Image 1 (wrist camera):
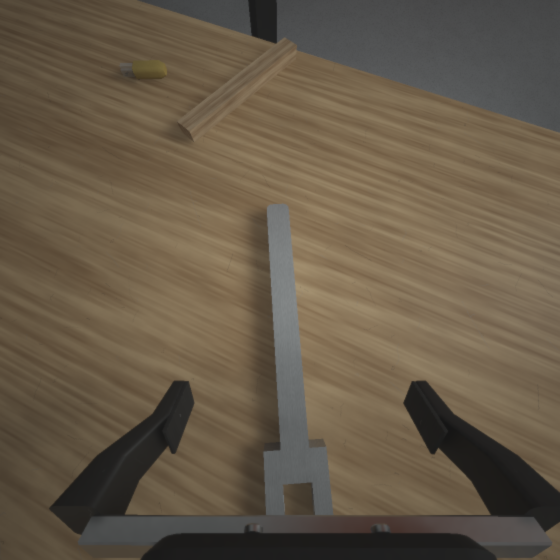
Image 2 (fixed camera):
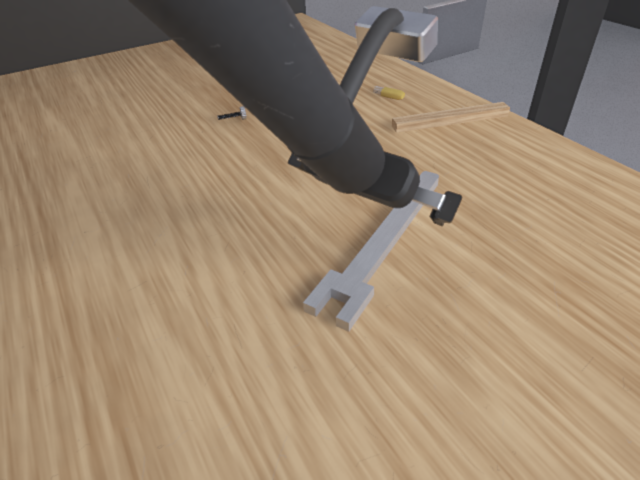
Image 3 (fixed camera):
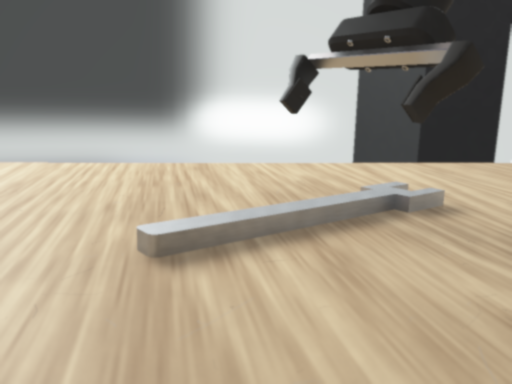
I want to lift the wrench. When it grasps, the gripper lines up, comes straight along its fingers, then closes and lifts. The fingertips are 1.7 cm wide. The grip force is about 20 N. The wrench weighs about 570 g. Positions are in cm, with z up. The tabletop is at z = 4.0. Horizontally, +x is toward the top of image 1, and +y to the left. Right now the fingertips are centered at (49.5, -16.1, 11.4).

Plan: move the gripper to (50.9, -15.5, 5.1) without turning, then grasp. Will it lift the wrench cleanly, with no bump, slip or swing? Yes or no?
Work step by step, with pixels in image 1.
Open fingertips: (218, 352) and (353, 352)
Their height above the table: 1.1 cm
Way in: clear.
The fingers overlap it by 0.8 cm from their tips.
Width at the pads: 2.1 cm
Once gripped, the pads press on it about 5° from head-on.
Weight: about 570 g
Center of mass: (287, 353)
The pads can hold that.
Answer: Yes

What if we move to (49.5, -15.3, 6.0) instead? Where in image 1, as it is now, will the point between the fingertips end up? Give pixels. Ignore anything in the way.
(282, 373)

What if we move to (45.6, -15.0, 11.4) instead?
(278, 482)
